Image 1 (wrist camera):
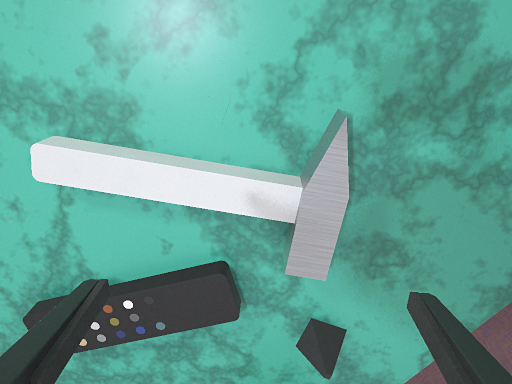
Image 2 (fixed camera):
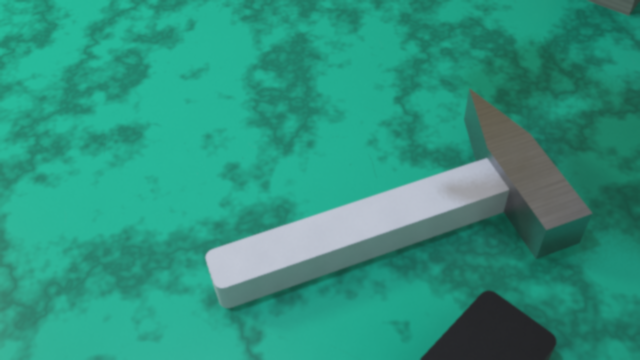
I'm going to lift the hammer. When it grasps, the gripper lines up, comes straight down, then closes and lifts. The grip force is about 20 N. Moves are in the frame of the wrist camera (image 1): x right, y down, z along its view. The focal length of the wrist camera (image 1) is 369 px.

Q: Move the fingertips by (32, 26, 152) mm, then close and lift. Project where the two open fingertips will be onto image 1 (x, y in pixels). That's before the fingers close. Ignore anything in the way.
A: (244, 268) and (362, 273)

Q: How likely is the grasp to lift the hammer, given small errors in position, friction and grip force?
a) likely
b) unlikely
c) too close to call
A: c
